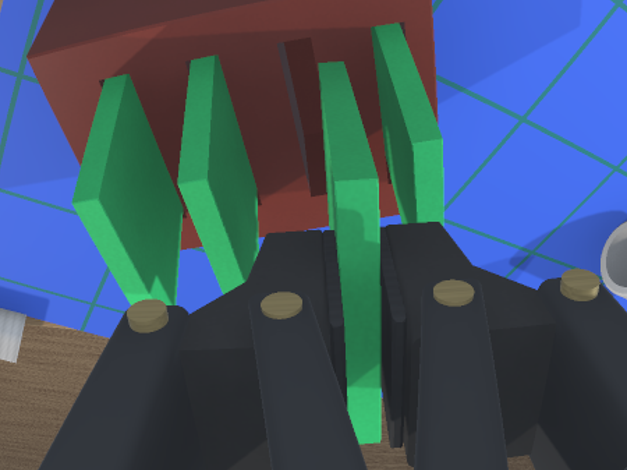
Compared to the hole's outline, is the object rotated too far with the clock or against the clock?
with
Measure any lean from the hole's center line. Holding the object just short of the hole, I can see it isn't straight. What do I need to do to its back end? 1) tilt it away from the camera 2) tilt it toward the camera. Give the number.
1
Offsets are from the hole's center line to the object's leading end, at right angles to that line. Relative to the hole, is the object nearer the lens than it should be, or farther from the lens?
Farther
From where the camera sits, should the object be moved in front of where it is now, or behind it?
in front
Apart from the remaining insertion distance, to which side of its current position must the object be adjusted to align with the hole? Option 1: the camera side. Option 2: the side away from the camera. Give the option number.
1
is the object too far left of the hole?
no
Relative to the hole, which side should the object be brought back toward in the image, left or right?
Left
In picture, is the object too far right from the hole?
Yes
